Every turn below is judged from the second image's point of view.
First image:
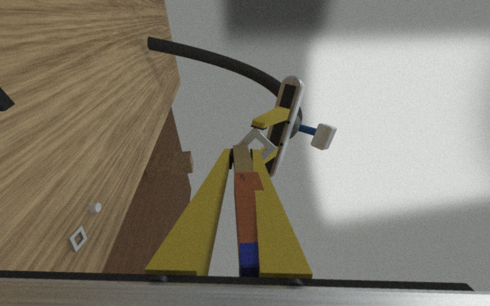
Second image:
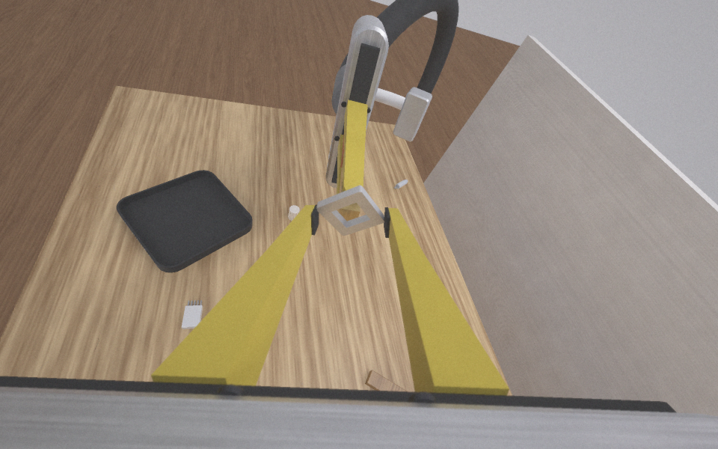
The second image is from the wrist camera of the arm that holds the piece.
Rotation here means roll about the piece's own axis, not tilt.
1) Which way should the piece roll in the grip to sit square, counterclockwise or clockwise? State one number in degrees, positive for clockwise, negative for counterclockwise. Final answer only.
31
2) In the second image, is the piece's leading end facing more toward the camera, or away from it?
Away
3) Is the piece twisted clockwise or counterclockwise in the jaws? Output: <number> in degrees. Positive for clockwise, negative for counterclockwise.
-31
